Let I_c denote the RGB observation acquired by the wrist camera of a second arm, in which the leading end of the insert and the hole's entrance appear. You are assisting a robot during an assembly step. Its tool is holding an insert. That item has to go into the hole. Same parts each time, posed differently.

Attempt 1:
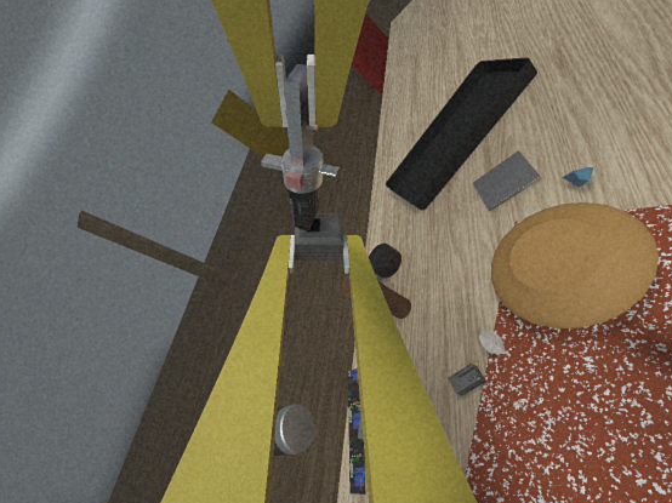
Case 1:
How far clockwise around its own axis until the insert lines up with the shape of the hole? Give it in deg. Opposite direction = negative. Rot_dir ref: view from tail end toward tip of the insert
-17

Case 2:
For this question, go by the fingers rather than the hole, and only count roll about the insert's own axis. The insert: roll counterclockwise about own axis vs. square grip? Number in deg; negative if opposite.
-17
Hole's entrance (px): (313, 225)
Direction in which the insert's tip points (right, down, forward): [0.00, 0.58, 0.81]
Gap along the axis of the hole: 1.0 mm

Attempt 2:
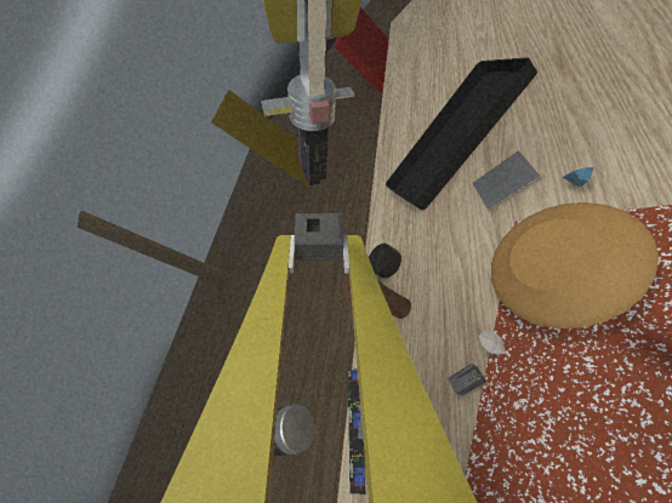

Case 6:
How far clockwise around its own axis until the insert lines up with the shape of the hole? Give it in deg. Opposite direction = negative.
15

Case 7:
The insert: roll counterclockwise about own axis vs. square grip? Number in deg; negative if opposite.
0
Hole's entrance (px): (313, 225)
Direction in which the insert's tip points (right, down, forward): [-0.01, 0.57, 0.82]
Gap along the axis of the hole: 25.6 mm

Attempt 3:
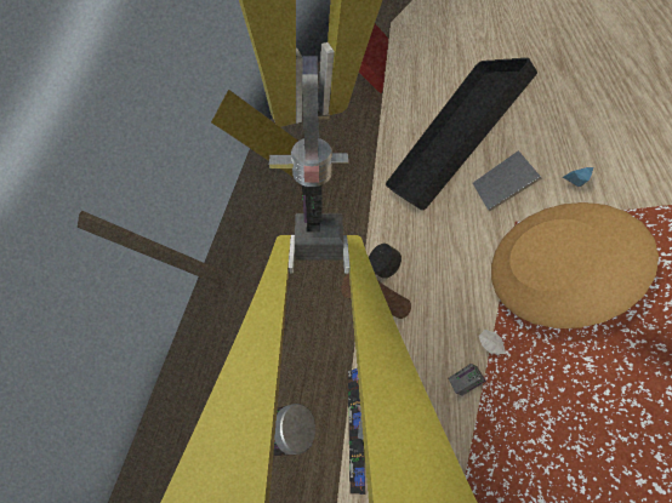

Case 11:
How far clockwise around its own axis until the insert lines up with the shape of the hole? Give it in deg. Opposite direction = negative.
0

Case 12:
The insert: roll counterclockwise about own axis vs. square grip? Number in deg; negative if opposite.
-22
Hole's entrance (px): (313, 225)
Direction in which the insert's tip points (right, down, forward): [0.00, 0.58, 0.81]
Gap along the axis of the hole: 2.4 mm

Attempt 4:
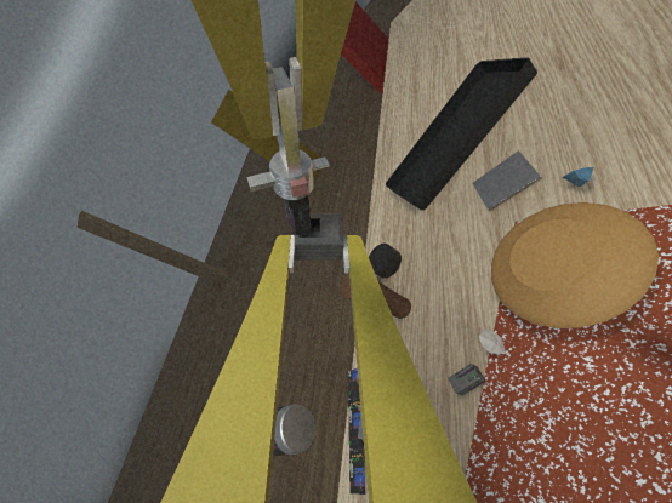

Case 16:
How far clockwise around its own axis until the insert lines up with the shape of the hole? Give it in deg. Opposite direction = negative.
19

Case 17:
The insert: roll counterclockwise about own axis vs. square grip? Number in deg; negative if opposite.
0
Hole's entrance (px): (313, 225)
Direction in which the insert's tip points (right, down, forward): [0.02, 0.55, 0.84]
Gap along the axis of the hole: 3.0 mm

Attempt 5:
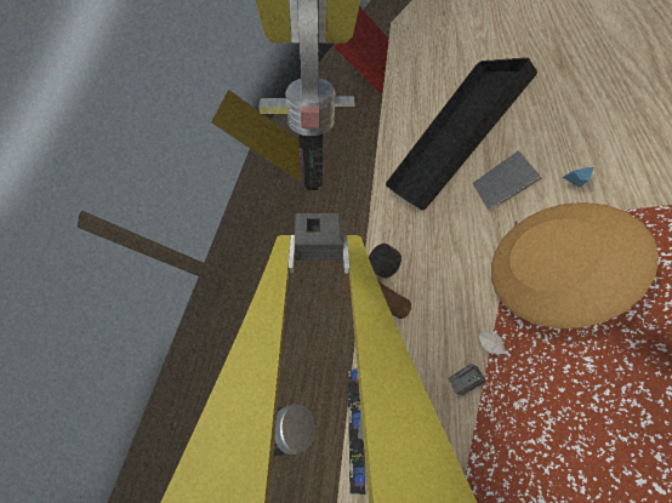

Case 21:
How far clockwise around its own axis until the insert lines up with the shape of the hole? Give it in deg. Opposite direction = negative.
0

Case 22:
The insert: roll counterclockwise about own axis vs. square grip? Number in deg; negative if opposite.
0
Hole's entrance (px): (313, 225)
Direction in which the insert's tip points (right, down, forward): [0.00, 0.58, 0.81]
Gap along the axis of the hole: 26.1 mm

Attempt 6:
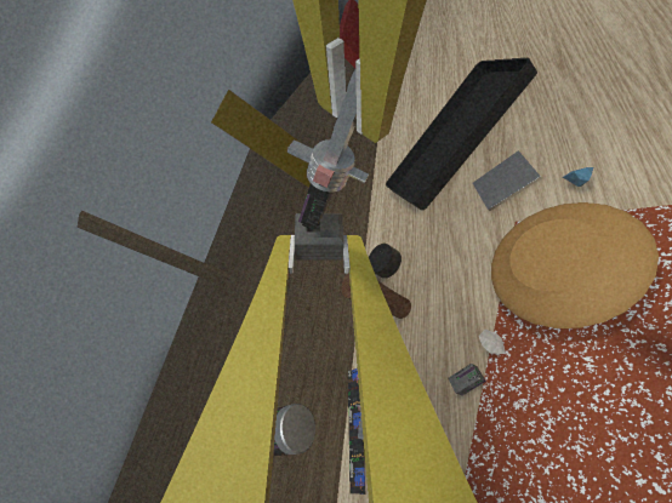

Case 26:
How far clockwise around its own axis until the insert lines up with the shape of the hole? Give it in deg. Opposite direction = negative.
-22

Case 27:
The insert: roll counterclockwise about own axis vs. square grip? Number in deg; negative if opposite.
30
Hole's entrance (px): (313, 225)
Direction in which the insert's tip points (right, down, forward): [-0.25, 0.55, 0.80]
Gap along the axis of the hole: 7.2 mm

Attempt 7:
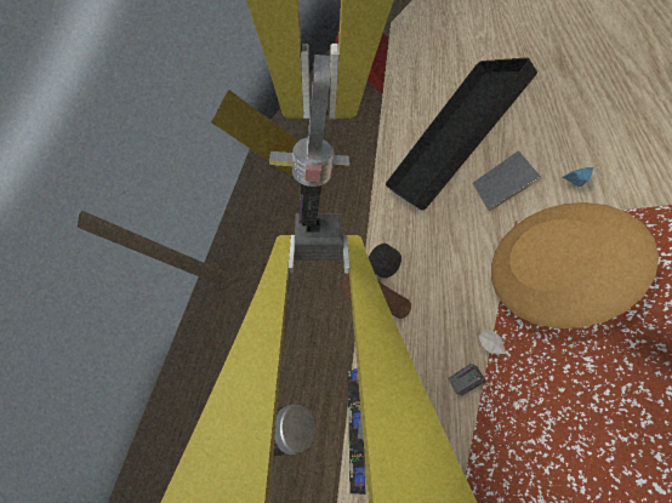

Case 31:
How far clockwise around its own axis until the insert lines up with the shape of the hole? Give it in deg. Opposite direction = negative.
0

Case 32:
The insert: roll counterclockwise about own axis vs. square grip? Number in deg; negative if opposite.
0
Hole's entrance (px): (313, 225)
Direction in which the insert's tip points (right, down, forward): [-0.10, 0.60, 0.79]
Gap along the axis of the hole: 3.1 mm

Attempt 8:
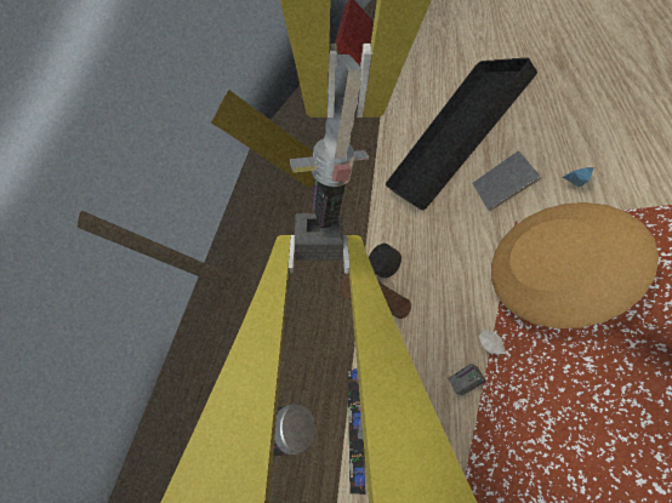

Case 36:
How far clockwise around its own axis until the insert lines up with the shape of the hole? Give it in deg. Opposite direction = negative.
17

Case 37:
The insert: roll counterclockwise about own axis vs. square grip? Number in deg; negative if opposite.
18
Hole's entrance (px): (313, 225)
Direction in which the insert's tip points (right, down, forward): [-0.10, 0.62, 0.78]
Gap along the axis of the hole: 3.1 mm
